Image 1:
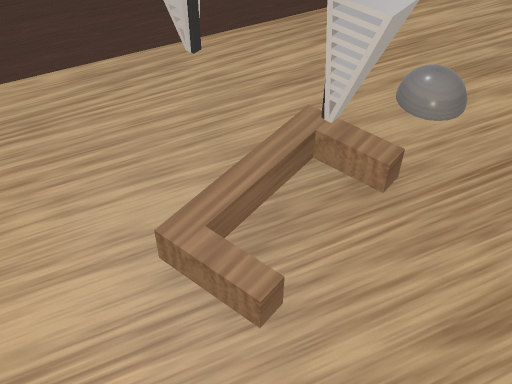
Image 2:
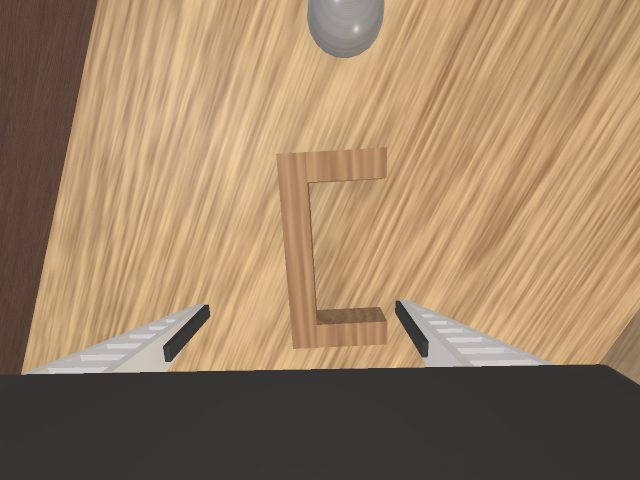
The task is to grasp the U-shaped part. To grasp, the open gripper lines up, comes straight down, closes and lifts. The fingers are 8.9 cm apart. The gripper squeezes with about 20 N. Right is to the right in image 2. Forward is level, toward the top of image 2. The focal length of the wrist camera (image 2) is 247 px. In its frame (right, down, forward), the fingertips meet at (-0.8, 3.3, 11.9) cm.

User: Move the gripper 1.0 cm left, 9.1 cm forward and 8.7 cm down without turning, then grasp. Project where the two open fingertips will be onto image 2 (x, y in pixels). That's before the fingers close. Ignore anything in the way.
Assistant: (237, 144) and (355, 141)

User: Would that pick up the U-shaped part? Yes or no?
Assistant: No

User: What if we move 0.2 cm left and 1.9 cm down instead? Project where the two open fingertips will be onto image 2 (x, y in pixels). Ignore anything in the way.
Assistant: (222, 294) and (381, 291)

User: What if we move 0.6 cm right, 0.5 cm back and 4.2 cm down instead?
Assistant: (248, 285) and (384, 283)

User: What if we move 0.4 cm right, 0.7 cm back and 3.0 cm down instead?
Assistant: (239, 297) and (386, 294)

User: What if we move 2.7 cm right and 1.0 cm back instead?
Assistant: (266, 329) and (448, 326)
